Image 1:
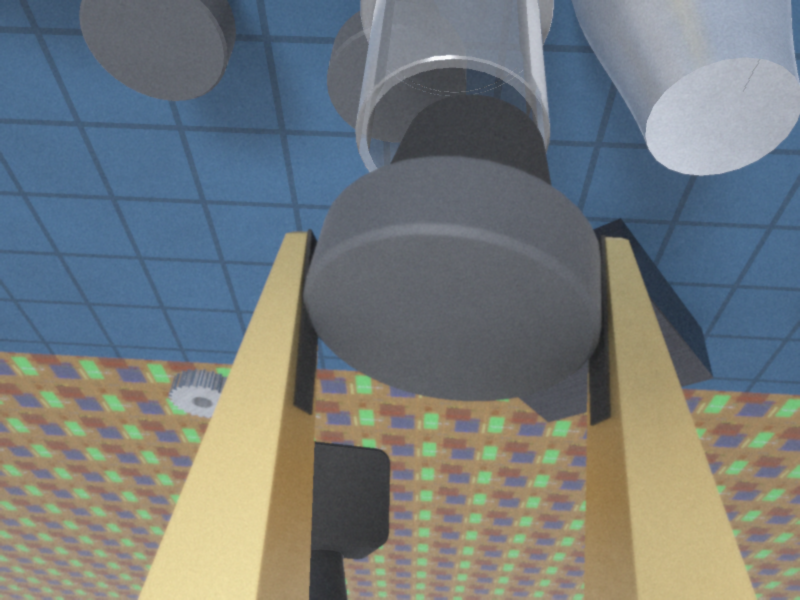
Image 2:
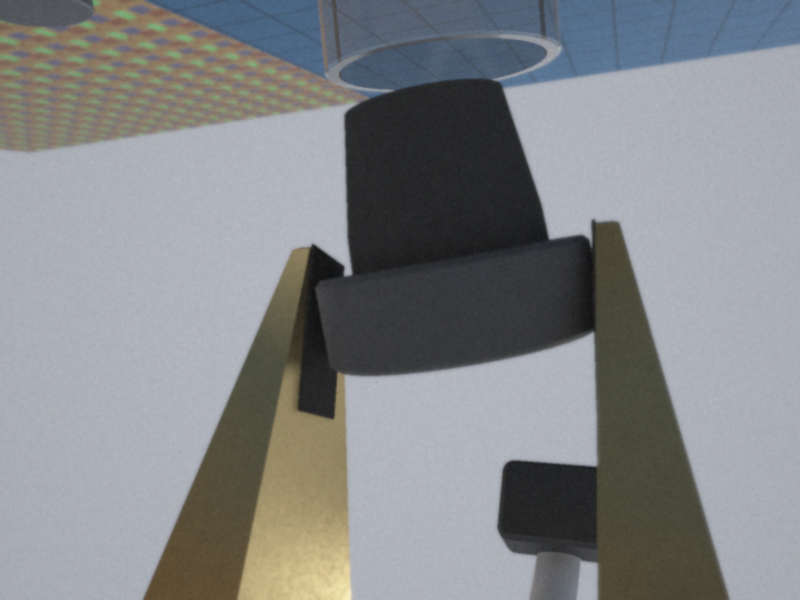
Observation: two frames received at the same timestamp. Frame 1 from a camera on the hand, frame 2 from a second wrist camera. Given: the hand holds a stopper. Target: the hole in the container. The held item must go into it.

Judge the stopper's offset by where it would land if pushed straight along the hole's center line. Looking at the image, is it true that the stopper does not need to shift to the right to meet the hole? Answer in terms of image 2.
No
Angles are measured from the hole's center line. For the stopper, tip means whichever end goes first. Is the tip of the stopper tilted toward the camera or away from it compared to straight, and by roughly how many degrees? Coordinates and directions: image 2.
Away from the camera, 2°
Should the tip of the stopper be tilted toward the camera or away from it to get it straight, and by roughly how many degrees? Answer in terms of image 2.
Toward the camera, 2°
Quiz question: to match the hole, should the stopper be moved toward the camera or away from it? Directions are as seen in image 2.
Toward it
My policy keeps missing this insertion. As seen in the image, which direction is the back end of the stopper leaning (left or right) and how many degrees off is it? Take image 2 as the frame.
Right, 5 degrees
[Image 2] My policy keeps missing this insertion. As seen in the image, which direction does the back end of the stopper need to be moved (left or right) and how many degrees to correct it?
Left, 5 degrees
